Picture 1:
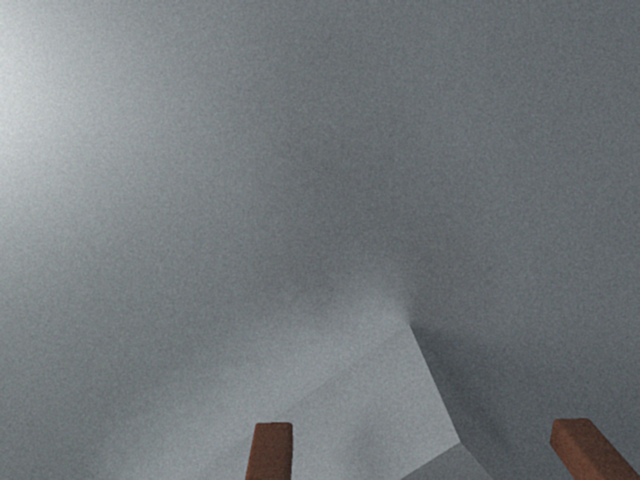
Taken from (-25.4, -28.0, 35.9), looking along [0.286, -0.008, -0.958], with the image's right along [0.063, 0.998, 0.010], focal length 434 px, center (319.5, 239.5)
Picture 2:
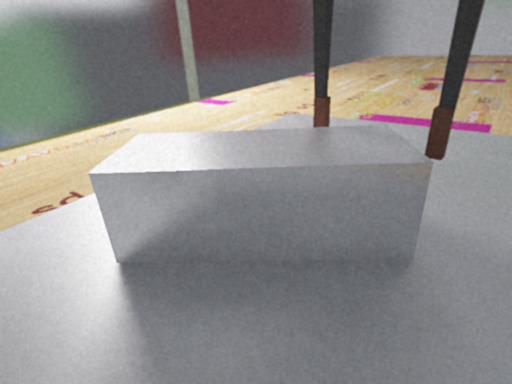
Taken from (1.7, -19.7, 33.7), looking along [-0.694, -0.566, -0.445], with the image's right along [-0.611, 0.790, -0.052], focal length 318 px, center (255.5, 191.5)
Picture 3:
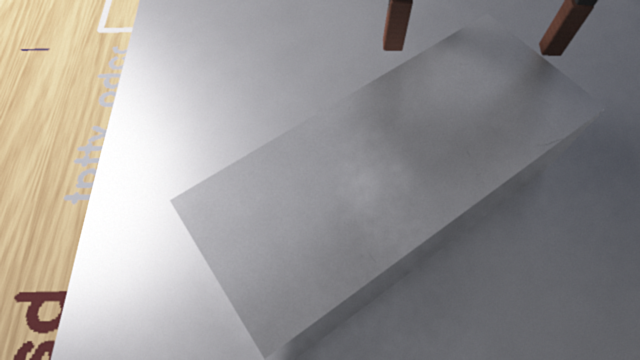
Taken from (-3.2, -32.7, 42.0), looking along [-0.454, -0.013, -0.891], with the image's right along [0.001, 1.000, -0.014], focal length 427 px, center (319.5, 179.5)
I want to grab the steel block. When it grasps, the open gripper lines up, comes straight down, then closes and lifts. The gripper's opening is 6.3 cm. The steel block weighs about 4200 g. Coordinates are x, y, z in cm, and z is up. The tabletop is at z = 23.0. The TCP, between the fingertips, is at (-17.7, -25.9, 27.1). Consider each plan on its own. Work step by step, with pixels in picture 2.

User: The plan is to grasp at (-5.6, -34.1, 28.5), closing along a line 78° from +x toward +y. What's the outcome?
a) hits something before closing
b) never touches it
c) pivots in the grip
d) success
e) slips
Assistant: Open fingertips: (99, 147) and (144, 179)
Their height above the table: 5.5 cm
Way in: clear.
Between the pads: nothing. They close 0.2 cm short of it.
Answer: b

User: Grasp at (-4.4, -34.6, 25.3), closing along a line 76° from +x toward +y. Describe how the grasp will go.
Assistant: Open fingertips: (91, 204) and (127, 253)
Their height above the table: 2.3 cm
Way in: clear.
The fingers overlap it by 3.0 cm from their tips.
They meet a corner or a slope.
That's too steep for friction to hold.
Answer: It slips out of the fingers as they lift.
